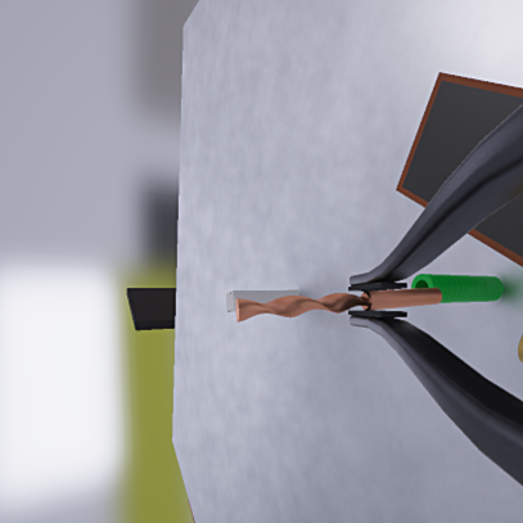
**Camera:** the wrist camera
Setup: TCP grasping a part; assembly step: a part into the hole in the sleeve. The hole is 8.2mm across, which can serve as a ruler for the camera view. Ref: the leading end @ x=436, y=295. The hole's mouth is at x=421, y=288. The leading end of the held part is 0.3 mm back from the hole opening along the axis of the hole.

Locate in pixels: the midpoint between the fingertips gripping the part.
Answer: x=359, y=300

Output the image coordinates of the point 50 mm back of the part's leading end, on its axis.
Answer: x=336, y=303

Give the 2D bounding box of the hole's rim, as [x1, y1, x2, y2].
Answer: [415, 279, 428, 298]

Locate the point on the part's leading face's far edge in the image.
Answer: x=431, y=295

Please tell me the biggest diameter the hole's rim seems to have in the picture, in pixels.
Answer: 18 px

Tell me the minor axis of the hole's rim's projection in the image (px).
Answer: 13 px

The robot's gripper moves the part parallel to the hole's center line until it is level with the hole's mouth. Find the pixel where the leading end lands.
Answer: x=437, y=295

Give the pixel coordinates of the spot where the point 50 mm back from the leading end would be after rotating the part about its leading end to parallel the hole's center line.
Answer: x=337, y=297

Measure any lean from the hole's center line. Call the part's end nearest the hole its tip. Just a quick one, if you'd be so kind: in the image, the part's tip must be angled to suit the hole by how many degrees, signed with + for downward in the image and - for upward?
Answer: +2°

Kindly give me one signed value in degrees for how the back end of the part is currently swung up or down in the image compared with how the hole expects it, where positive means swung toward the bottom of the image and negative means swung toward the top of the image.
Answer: +2°

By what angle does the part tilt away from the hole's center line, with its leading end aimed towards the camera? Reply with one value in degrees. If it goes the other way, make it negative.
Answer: 1

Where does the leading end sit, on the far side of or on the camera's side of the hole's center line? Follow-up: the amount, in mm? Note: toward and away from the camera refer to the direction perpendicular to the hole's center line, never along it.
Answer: Camera's side, 9 mm

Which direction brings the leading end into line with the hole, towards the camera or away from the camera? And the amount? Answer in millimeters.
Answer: Away, 9 mm
